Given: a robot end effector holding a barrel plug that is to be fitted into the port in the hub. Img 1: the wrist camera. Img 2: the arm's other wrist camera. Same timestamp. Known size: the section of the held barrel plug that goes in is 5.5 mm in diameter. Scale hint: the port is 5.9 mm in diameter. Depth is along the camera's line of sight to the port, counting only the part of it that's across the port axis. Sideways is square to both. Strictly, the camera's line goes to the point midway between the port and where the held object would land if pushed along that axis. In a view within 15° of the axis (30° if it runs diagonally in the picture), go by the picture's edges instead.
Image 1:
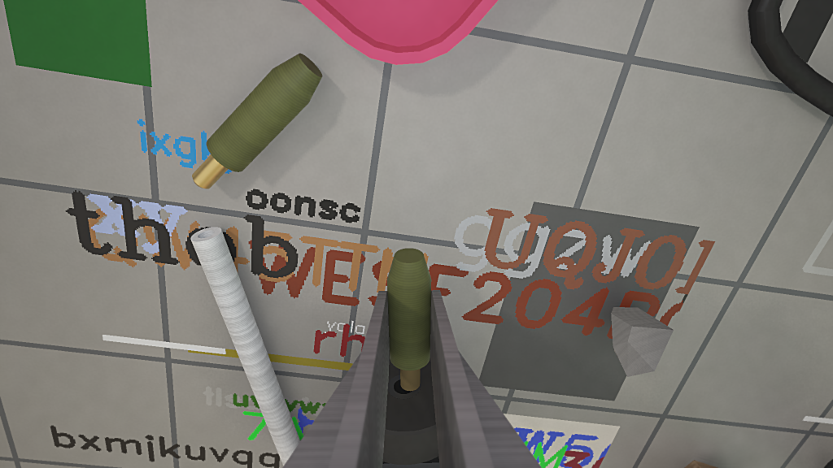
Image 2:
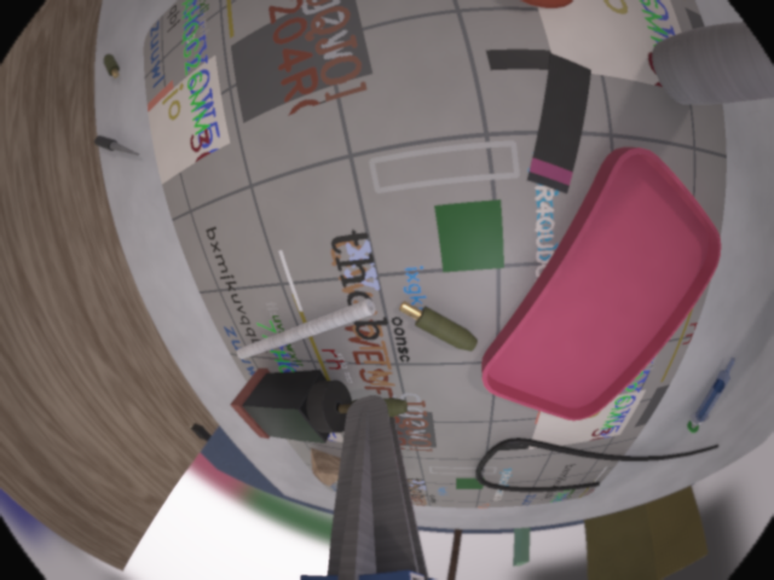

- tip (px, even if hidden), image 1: [410, 385]
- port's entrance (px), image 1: [403, 386]
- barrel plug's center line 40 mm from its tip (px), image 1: [409, 266]
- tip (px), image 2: [340, 408]
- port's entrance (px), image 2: [338, 407]
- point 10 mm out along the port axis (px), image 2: [352, 406]
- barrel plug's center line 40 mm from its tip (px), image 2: [400, 406]
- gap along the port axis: 0.0002 m
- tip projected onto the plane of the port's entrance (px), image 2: [339, 408]
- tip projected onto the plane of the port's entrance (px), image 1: [410, 386]
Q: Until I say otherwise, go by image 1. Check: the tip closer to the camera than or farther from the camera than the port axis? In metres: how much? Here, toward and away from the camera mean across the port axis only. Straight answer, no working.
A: 0.0000 m
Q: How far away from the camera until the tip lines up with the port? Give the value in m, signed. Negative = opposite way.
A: 0.0000
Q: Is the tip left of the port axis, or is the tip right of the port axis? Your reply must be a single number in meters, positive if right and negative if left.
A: 0.0018
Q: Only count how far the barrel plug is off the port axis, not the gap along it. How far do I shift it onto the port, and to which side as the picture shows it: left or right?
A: 1.8 mm to the left
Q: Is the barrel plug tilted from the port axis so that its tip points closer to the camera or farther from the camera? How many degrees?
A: 0.0°
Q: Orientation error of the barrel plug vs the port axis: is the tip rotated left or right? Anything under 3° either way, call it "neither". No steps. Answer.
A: neither
